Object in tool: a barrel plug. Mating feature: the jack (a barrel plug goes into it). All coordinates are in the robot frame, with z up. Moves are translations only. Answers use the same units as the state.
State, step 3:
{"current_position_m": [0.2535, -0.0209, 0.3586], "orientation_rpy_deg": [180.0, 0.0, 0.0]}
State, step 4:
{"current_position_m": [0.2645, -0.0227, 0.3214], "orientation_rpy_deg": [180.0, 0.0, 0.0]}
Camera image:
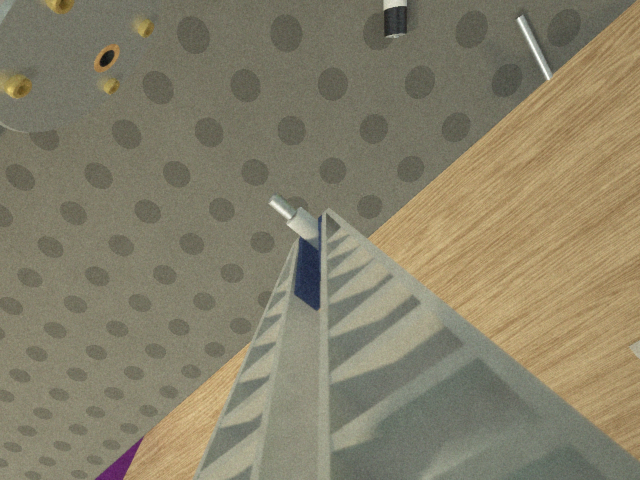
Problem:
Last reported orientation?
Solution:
[180.0, 0.0, 0.0]
